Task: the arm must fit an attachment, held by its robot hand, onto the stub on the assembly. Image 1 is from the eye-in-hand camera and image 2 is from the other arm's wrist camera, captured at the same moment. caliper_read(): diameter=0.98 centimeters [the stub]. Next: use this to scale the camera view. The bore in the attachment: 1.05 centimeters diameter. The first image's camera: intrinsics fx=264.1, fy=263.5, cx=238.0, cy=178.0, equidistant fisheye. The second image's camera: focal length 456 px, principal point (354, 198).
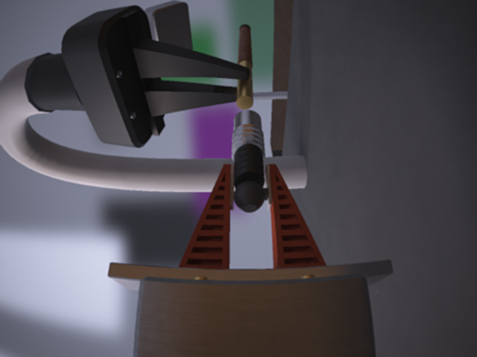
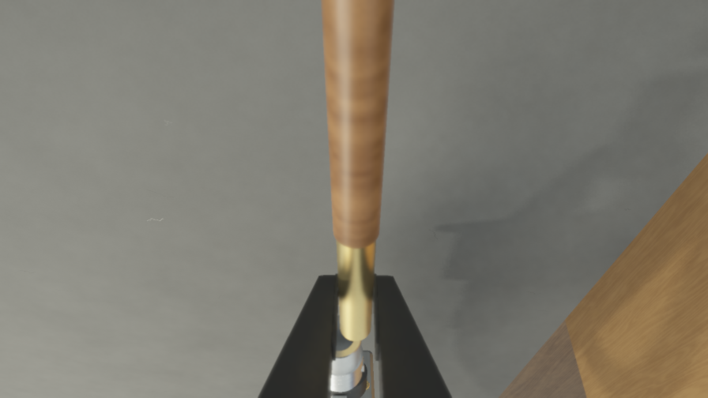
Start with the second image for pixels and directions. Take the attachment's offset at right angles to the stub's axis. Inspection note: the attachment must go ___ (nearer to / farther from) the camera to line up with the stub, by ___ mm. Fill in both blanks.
Nearer to, 1.8 mm
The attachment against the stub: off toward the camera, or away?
away
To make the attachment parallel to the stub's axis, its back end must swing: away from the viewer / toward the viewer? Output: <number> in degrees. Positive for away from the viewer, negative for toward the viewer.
-1
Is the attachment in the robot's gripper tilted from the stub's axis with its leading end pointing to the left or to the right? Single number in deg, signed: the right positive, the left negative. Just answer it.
0
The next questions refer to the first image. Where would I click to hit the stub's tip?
(244, 102)
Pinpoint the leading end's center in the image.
(247, 120)
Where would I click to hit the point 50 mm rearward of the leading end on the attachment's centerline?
(249, 192)
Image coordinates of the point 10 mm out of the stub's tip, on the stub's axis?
(244, 113)
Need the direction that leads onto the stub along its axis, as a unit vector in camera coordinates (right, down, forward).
[0.02, -0.78, 0.63]
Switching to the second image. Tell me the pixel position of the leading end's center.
(338, 335)
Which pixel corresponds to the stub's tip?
(355, 326)
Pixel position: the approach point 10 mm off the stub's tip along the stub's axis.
(355, 341)
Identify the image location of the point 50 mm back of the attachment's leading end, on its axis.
(341, 391)
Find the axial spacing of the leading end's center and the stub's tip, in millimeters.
9.6 mm
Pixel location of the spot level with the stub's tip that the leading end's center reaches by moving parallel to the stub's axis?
(338, 321)
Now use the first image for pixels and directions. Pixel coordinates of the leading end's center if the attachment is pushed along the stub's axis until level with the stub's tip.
(247, 110)
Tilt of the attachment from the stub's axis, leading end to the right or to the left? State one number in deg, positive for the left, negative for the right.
+1
